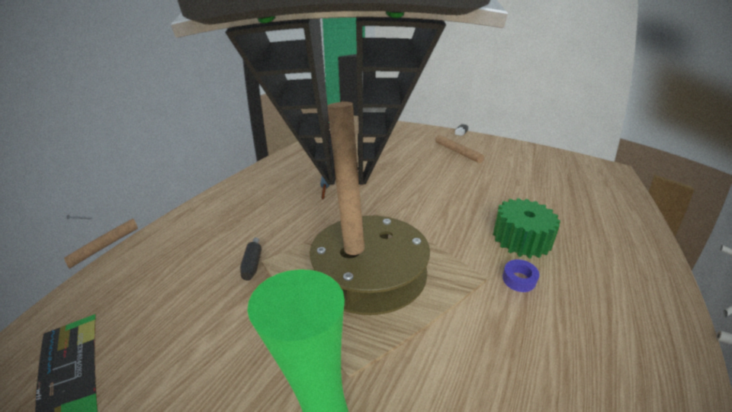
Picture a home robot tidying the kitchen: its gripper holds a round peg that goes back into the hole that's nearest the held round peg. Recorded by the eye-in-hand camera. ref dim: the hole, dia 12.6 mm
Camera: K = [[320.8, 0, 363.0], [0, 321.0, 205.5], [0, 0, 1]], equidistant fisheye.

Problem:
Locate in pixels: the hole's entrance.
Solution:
(349, 251)
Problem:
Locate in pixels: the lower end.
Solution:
(354, 248)
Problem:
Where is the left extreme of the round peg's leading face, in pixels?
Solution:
(344, 249)
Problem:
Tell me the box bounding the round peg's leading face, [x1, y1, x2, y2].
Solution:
[344, 242, 364, 254]
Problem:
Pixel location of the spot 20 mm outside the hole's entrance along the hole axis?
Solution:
(348, 224)
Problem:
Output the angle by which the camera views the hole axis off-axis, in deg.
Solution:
52°
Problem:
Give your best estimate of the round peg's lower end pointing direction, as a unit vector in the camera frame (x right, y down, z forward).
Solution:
[0.07, 0.86, 0.50]
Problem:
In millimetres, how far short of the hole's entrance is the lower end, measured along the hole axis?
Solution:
6.7 mm
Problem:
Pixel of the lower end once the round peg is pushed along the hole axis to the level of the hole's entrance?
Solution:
(354, 257)
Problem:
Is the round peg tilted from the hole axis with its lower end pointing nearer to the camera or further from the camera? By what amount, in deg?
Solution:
0°
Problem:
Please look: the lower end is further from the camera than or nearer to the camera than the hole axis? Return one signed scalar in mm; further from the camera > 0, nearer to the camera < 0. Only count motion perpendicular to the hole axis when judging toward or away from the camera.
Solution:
-5.5
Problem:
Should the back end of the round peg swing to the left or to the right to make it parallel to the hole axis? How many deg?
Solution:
Right, 2°
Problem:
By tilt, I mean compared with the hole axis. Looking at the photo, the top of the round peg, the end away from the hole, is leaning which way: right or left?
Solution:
left
